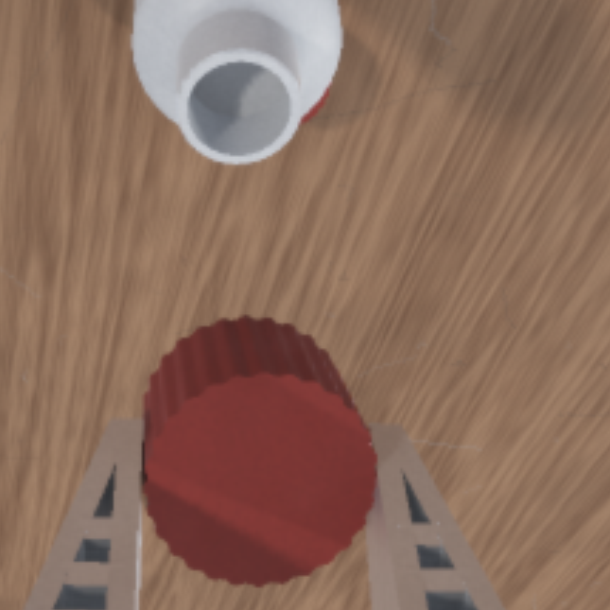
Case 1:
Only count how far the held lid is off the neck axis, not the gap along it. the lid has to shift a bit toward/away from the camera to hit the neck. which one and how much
toward, 7.8 mm
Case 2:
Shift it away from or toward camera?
Toward
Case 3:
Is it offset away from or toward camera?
Away
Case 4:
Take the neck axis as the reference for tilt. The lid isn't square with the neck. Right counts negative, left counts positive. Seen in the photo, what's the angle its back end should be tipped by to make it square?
5°
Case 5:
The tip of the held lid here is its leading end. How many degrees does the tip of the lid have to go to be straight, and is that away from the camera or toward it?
26°, toward the camera
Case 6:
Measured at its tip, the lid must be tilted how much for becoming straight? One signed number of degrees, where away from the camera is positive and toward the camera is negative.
-26°
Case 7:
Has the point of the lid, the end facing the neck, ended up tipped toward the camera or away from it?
Away from it
